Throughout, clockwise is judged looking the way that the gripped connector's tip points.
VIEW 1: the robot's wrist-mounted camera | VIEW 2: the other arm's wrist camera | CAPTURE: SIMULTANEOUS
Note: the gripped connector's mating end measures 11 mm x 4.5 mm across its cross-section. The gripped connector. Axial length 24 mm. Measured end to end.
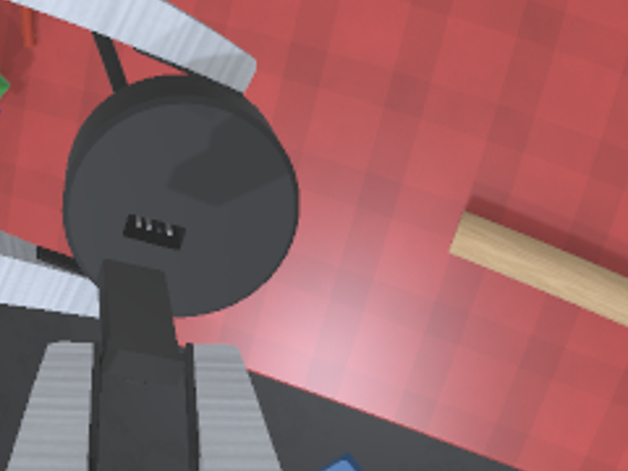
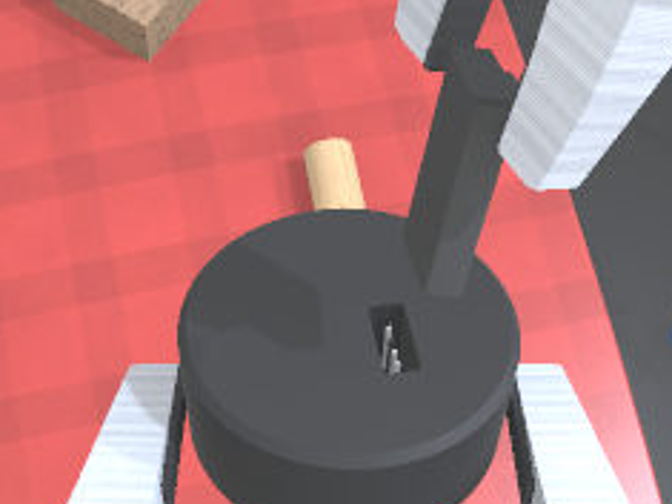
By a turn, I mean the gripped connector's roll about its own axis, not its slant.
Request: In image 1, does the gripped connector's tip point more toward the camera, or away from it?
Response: away
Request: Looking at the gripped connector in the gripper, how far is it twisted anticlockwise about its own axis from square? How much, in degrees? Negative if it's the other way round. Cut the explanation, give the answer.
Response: -17
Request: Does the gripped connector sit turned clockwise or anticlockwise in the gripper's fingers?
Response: clockwise
